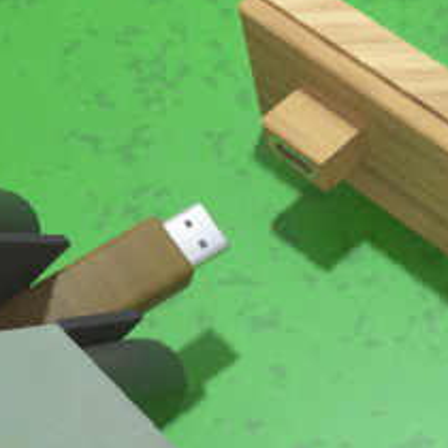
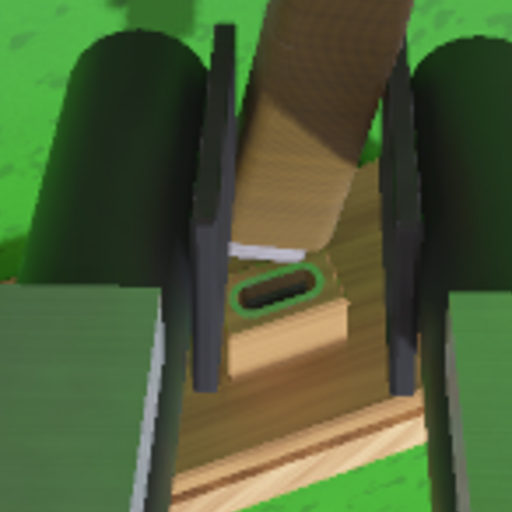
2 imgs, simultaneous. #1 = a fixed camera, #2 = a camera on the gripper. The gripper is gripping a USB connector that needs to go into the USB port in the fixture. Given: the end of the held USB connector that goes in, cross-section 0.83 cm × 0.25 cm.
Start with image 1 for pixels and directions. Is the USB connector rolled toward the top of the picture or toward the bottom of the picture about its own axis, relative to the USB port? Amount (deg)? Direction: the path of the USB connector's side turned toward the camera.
22 degrees down
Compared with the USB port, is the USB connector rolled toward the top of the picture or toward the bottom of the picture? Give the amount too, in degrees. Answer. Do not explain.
22 degrees down
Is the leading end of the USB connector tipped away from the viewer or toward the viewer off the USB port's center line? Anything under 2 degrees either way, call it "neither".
neither
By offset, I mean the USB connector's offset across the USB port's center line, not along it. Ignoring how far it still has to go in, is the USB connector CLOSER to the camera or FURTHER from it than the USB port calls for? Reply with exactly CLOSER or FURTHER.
CLOSER
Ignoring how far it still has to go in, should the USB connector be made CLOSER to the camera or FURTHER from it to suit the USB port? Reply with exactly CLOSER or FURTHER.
FURTHER
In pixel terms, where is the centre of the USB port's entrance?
(292, 157)
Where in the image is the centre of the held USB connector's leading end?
(213, 225)
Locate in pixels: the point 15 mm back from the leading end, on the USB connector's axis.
(124, 279)
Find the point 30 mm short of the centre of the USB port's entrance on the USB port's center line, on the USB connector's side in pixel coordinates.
(144, 283)
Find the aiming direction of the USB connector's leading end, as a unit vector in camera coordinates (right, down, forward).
[0.74, -0.47, 0.47]
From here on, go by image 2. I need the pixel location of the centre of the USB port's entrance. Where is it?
(276, 289)
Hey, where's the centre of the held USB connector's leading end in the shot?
(262, 248)
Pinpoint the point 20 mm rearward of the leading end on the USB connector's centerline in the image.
(296, 141)
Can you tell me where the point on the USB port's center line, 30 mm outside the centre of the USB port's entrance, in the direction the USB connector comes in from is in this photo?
(276, 132)
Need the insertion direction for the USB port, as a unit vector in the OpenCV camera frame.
[-0.02, 0.66, 0.75]
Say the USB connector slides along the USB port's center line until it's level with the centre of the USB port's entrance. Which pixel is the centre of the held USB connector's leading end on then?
(264, 338)
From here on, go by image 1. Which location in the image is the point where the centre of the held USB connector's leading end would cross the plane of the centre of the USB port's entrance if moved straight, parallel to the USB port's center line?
(303, 148)
